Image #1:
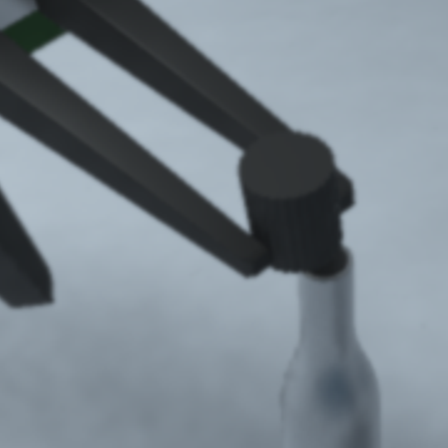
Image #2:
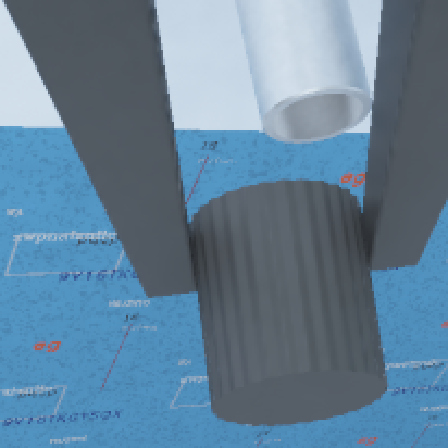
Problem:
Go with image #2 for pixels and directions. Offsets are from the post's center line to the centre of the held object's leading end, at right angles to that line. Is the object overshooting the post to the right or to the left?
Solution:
left
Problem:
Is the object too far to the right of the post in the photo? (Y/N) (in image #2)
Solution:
N
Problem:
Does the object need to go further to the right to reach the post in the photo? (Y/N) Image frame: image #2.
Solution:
Y
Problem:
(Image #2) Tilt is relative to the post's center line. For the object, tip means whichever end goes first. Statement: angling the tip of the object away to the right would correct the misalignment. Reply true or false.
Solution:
false
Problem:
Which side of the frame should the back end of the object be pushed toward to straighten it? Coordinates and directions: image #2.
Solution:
Right
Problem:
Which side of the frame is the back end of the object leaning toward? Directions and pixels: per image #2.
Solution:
Left
